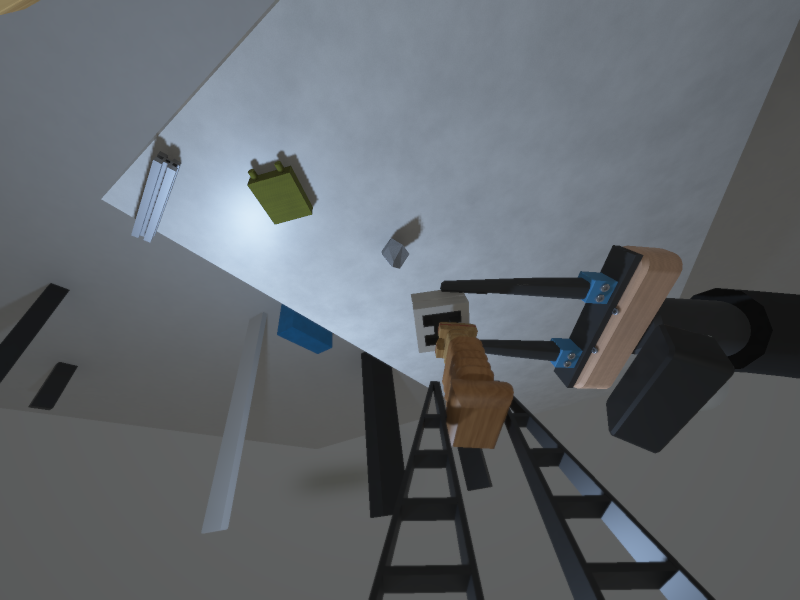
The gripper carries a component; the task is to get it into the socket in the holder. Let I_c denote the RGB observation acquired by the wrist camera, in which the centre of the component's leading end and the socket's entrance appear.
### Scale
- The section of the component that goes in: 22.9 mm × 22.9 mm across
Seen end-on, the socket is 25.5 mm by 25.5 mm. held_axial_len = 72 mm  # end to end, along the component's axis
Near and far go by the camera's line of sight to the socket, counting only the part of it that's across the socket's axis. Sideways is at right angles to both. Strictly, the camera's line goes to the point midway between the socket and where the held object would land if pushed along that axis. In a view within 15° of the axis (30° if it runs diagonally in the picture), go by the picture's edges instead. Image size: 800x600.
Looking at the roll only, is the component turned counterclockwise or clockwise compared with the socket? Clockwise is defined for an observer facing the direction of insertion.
clockwise
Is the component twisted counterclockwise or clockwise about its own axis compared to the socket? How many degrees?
11.1° clockwise
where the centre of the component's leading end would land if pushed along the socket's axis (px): x=452, y=331
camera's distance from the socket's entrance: 19.4 cm
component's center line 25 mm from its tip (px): x=460, y=359
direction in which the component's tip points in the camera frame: [0.03, -0.50, 0.87]
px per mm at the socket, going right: 1.5
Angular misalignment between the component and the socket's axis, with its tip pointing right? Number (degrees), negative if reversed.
+3.1
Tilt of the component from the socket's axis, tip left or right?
right
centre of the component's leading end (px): x=453, y=334
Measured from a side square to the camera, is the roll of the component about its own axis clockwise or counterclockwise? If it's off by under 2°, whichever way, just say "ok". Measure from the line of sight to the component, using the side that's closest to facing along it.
clockwise
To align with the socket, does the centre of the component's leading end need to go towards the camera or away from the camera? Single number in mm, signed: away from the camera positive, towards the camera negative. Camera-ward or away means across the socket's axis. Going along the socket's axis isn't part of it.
-4
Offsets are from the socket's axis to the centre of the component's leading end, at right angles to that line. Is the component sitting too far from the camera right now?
Yes
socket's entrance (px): x=442, y=328
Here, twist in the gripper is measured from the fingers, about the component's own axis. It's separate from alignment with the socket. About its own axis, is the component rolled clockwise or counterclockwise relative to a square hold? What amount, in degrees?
3.2° clockwise
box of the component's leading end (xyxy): [438, 321, 469, 346]
